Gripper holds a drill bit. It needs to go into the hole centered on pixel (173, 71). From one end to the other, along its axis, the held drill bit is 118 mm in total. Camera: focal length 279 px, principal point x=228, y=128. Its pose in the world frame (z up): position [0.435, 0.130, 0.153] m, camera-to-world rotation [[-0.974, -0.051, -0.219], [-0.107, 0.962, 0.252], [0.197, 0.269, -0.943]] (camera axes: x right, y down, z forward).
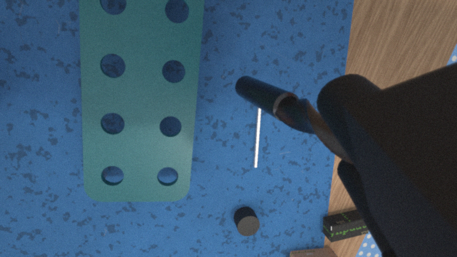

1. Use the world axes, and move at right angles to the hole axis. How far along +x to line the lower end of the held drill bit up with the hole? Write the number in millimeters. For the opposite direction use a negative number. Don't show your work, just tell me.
41.4

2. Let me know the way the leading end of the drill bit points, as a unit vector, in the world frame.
[0.10, -0.04, -0.99]

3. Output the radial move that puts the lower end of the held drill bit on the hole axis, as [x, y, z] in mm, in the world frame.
[41.4, -3.7, 0.0]

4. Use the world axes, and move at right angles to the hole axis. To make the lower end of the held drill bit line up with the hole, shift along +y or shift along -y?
-y

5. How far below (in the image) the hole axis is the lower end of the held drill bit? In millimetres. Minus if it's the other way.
8.3

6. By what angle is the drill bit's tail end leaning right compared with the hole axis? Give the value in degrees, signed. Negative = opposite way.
6

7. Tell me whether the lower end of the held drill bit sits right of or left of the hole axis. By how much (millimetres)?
Right, 40.7 mm

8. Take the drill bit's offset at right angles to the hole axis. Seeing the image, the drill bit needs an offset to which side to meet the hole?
The left

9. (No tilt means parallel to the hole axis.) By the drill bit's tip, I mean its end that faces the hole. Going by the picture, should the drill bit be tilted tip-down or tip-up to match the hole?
tip-down
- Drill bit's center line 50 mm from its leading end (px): x=285, y=106
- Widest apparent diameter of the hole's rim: 24 px
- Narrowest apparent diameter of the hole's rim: 23 px
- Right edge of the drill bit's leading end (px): x=252, y=86
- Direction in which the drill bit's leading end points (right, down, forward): [-0.29, -0.31, 0.90]
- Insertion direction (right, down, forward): [-0.20, -0.27, 0.94]
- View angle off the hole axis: 4 degrees
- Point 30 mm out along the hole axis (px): x=174, y=76

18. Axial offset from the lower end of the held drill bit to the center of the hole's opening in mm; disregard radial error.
Unclear from nearly end-on: about 9 to 27 mm. A side view would settle it.
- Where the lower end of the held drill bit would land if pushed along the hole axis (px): x=239, y=83
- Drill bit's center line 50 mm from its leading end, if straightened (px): x=274, y=101
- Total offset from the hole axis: 41.6 mm
